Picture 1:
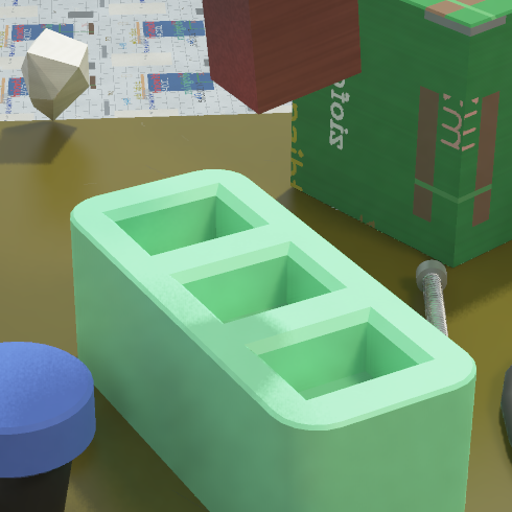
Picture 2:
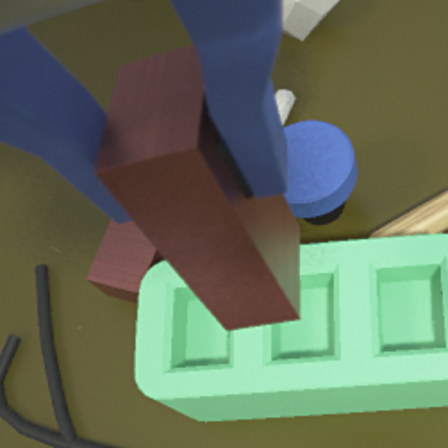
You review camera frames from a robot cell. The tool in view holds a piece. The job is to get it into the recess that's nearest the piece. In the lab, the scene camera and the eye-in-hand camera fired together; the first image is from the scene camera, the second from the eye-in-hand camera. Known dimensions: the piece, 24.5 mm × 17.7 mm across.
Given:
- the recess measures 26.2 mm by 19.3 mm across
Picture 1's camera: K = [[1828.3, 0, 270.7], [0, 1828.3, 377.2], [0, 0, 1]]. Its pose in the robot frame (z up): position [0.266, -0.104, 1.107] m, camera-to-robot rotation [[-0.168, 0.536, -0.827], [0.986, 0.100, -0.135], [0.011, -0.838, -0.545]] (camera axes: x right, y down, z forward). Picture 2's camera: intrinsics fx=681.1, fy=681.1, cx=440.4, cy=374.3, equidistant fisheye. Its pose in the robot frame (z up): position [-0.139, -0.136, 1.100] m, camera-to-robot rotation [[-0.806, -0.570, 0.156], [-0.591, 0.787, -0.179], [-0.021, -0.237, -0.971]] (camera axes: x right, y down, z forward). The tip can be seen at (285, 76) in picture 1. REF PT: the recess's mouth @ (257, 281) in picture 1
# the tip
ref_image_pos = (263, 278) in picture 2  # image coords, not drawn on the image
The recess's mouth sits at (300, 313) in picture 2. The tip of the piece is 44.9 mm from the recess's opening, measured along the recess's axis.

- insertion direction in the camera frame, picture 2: [0.02, 0.24, 0.97]
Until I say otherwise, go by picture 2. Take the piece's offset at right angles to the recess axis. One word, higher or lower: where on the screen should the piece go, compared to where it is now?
higher
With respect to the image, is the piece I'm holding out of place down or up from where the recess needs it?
down
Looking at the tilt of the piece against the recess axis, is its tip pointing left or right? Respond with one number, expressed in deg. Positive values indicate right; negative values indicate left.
4
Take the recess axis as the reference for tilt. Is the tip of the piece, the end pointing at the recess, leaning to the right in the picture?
Yes
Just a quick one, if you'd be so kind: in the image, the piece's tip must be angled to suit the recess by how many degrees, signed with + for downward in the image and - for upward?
-7°
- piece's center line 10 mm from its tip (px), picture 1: (282, 31)
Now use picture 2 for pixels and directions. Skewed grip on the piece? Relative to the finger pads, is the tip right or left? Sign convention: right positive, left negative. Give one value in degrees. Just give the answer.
3
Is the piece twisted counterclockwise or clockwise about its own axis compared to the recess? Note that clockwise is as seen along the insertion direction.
counterclockwise
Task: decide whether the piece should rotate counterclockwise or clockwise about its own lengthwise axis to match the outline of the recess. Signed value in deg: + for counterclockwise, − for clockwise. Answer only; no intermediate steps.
-3
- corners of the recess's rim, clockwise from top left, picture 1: (181, 276), (287, 247), (334, 285), (225, 317)
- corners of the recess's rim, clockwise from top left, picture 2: (269, 275), (332, 269), (333, 353), (269, 358)
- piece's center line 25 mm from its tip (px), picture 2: (225, 218)
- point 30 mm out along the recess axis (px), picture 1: (258, 152)
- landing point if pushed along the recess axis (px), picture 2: (304, 334)
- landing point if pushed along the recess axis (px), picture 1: (282, 271)
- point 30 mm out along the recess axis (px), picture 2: (275, 275)
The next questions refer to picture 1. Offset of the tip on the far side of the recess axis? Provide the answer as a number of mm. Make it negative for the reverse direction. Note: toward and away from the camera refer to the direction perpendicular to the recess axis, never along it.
4.3
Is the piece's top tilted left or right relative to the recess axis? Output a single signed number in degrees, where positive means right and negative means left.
-5
